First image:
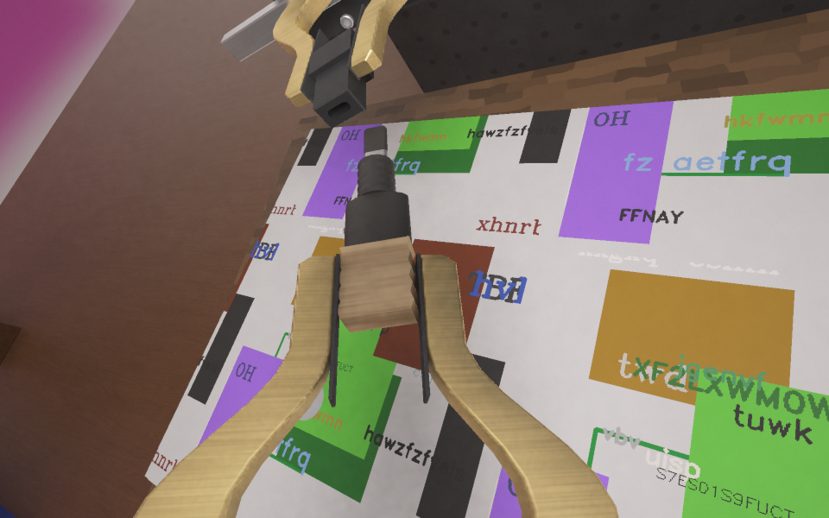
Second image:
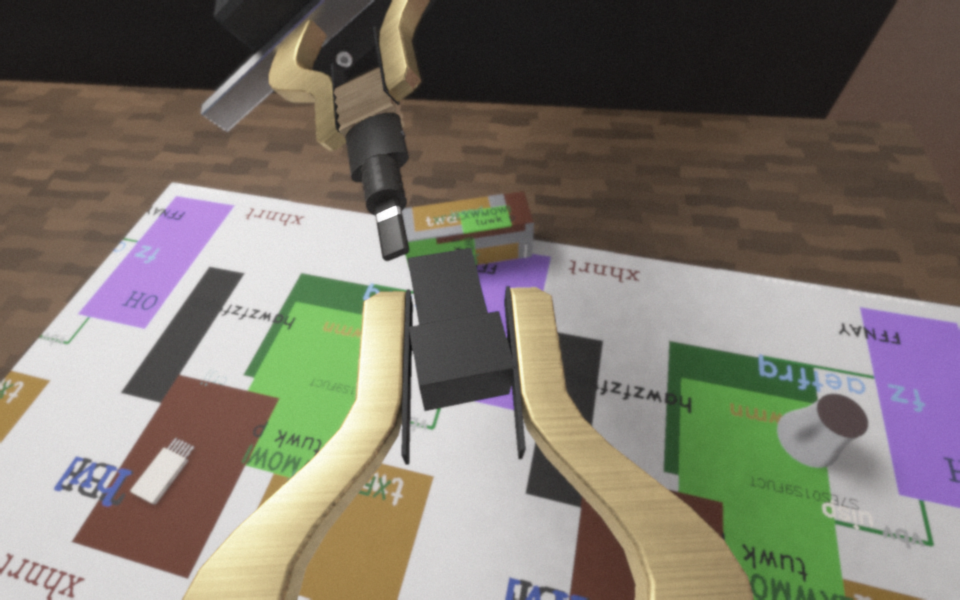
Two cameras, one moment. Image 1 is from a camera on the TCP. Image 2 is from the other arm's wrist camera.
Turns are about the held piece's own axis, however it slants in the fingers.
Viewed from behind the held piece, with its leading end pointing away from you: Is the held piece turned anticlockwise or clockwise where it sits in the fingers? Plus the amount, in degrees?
anticlockwise, 14 deg
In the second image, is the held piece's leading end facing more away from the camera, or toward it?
toward
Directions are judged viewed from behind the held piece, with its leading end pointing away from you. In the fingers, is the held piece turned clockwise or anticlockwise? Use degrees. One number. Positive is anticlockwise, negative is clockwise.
14
